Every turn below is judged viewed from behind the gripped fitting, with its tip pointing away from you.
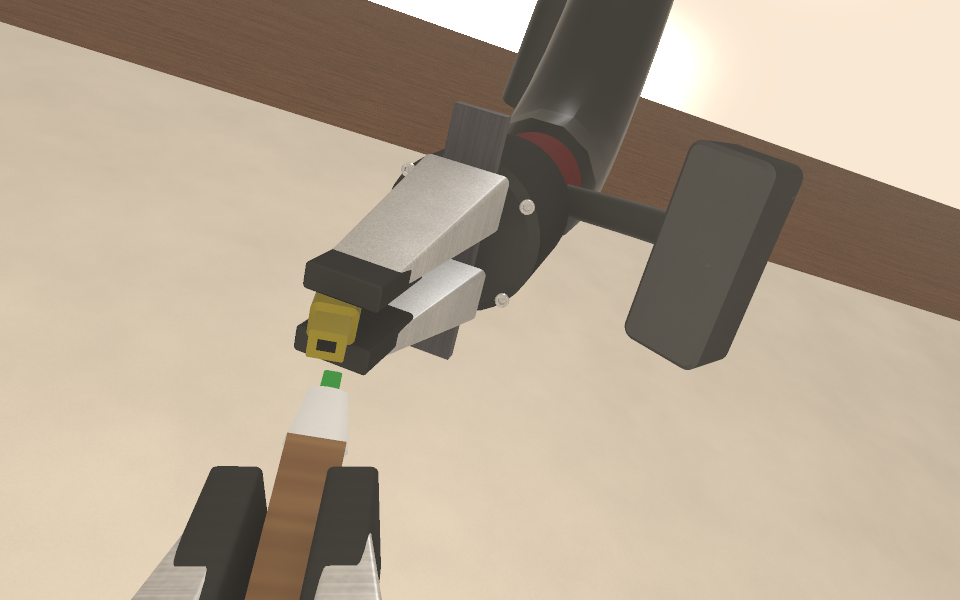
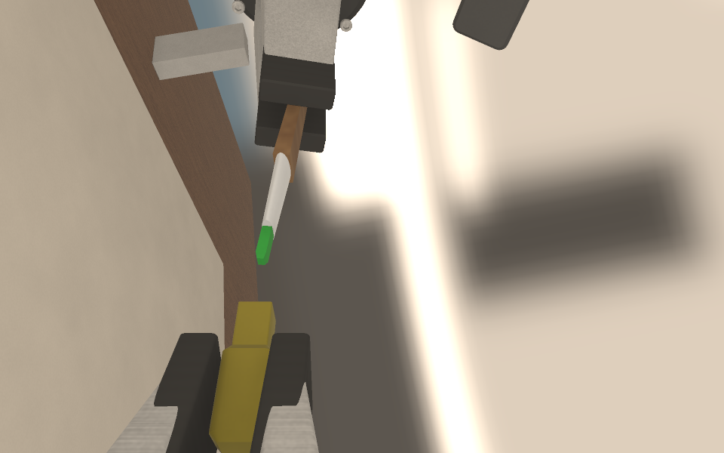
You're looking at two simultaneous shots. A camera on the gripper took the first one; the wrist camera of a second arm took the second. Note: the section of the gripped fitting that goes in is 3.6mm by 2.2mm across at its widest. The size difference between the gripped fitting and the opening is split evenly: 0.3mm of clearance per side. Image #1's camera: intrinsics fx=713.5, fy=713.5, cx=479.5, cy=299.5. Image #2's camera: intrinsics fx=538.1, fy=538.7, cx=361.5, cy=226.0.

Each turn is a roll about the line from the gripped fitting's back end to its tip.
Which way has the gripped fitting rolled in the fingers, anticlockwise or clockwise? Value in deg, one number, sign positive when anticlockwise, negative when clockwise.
-11
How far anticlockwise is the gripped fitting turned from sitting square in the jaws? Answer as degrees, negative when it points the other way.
-11
